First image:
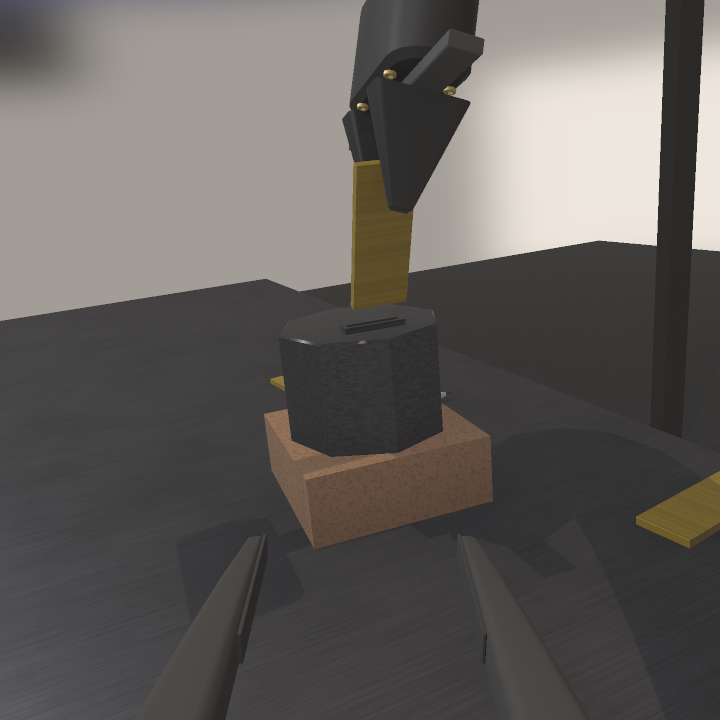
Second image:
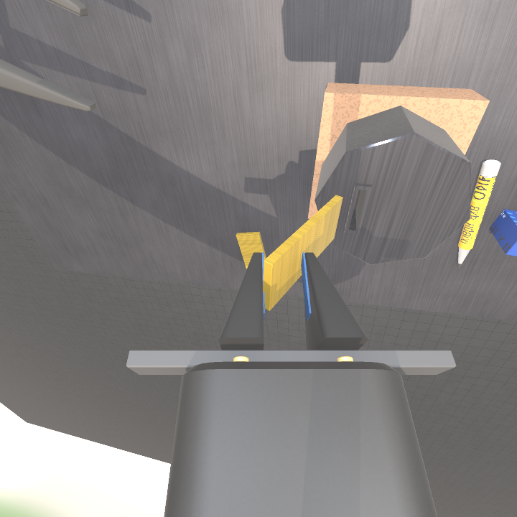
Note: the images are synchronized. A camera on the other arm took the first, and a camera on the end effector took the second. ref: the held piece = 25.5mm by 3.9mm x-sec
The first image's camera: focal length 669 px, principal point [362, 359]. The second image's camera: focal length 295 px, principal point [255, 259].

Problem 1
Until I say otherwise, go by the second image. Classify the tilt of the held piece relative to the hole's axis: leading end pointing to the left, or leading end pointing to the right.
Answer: Right
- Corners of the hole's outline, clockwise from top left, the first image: [345, 325], [396, 316], [399, 318], [348, 327]
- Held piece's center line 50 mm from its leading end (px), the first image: [383, 199]
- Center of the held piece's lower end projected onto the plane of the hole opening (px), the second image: [336, 207]
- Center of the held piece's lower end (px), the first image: [378, 303]
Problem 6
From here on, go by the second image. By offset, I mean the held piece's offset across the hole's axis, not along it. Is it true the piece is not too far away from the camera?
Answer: Yes
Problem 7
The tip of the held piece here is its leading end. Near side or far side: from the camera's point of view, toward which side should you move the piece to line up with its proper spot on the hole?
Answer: Far side
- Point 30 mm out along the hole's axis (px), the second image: [358, 242]
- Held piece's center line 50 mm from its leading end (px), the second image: [287, 266]
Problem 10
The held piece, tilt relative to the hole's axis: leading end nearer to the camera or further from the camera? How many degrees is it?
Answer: Further, 4°
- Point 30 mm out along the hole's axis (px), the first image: [367, 258]
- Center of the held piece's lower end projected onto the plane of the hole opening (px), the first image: [380, 327]
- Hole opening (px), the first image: [372, 322]
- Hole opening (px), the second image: [357, 211]
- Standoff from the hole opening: 11 mm
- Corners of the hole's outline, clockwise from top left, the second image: [358, 189], [366, 190], [356, 230], [348, 229]
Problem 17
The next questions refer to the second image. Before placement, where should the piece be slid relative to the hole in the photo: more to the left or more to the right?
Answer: It should be slid more to the right.
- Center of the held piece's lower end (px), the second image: [335, 217]
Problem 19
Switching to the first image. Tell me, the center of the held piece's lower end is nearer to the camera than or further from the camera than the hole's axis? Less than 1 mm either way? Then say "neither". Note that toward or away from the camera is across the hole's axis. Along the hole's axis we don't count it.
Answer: Nearer
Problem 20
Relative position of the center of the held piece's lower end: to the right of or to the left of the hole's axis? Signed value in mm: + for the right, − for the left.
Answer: 4
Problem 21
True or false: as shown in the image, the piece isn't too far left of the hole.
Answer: True
